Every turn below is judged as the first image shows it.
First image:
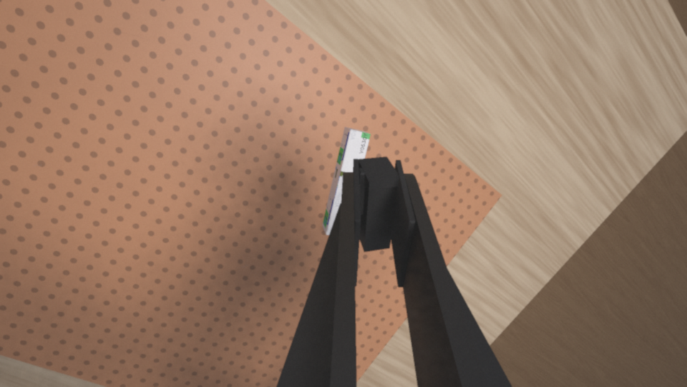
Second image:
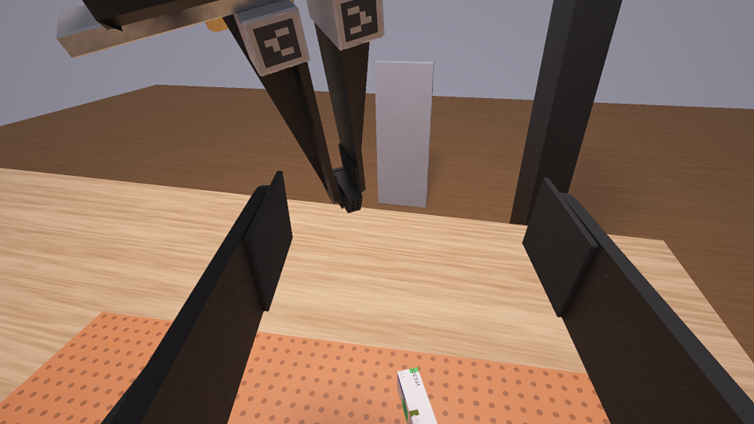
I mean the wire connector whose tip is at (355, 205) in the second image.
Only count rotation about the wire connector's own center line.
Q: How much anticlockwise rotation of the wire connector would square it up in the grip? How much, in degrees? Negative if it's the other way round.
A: -13.0
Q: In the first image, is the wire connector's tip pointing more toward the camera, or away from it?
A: away
